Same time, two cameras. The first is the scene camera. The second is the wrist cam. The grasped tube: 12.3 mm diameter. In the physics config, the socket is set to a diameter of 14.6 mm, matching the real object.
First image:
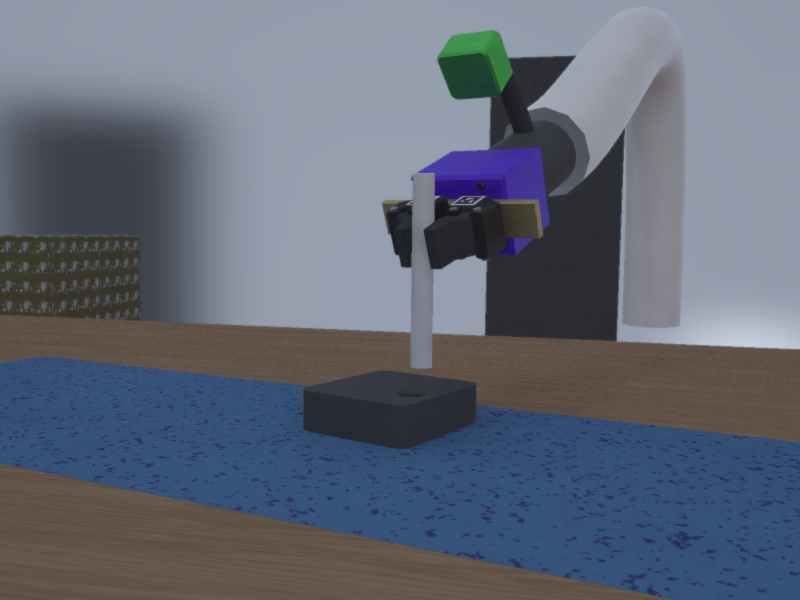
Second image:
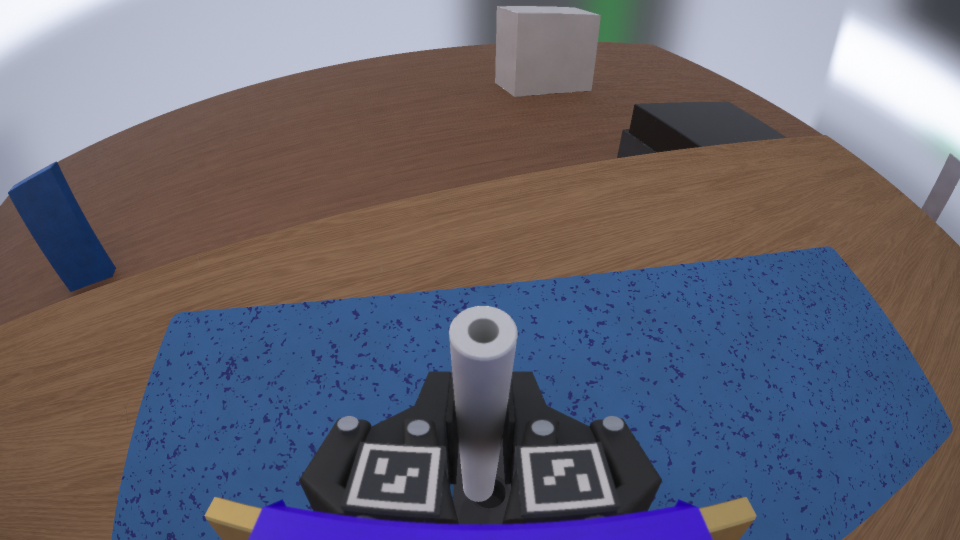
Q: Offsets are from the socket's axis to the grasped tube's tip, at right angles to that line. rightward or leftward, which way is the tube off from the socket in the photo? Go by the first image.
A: rightward
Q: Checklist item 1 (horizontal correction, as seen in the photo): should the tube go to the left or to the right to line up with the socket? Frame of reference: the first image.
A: Left
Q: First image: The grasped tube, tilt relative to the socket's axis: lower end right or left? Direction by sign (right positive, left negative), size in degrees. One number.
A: 0
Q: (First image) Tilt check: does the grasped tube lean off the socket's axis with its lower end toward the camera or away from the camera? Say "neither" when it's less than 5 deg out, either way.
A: neither
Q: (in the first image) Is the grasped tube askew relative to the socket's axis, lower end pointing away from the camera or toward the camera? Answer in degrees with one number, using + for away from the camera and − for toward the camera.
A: 0
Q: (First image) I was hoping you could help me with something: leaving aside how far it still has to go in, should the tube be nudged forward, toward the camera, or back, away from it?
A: back
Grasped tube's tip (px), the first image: [421, 366]
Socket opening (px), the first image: [411, 393]
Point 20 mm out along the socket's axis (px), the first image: [412, 358]
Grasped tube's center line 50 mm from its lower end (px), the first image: [422, 278]
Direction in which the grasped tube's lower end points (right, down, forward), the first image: [-0.01, 1.00, 0.08]
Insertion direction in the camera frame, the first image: [-0.02, 1.00, 0.08]
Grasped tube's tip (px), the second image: [478, 487]
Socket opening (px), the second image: [489, 492]
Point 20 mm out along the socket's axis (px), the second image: [490, 480]
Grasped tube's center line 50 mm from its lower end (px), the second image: [479, 446]
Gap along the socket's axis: 15.8 mm
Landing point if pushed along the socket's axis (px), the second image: [478, 496]
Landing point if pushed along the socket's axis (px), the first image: [420, 394]
